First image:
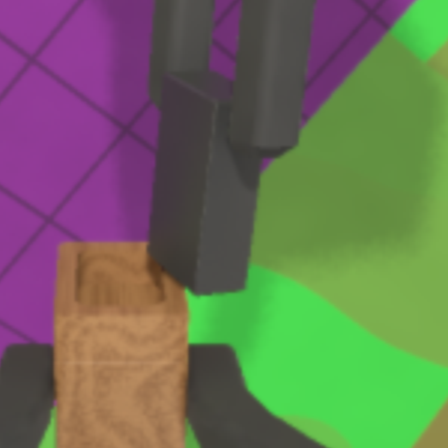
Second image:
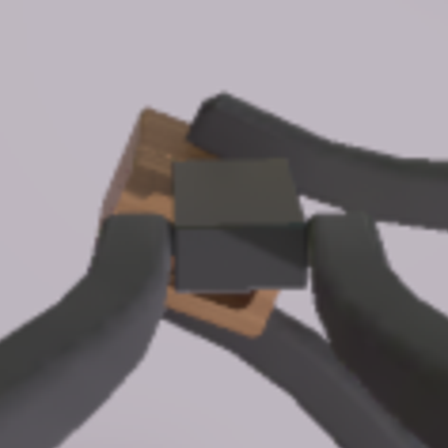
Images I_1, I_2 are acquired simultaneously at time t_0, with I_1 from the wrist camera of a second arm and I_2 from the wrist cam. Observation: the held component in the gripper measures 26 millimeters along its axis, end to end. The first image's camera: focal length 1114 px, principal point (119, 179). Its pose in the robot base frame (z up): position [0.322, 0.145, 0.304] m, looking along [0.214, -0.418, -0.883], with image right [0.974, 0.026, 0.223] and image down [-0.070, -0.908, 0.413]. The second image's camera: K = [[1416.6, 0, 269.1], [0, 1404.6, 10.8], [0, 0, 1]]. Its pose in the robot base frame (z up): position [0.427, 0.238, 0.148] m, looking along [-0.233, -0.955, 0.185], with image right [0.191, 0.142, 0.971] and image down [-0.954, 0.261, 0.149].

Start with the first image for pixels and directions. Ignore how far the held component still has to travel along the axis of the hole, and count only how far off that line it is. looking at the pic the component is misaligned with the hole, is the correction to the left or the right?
to the left
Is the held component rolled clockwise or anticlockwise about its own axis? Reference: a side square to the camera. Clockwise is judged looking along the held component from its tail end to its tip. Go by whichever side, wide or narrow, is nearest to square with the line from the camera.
Anticlockwise
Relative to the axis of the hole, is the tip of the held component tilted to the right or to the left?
Left
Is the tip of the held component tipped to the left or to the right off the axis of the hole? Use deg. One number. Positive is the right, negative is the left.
-4
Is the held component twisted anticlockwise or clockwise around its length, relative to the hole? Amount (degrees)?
Anticlockwise, 23°
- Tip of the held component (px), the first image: (194, 272)
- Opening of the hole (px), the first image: (119, 275)
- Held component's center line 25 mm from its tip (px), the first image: (214, 91)
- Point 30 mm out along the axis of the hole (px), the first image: (120, 56)
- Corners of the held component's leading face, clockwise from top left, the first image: (145, 253), (194, 248), (246, 292), (194, 298)
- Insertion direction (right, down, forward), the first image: [0.00, 0.94, 0.33]
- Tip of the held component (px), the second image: (229, 188)
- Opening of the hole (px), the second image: (197, 252)
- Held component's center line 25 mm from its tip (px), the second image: (240, 256)
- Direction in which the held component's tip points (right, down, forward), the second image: [-0.08, -0.18, 0.98]
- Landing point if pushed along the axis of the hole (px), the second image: (229, 186)
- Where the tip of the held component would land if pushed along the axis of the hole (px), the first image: (194, 276)
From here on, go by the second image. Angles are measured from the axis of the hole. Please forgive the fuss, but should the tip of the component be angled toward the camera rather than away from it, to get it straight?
Yes
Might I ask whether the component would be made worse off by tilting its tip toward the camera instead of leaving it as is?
No
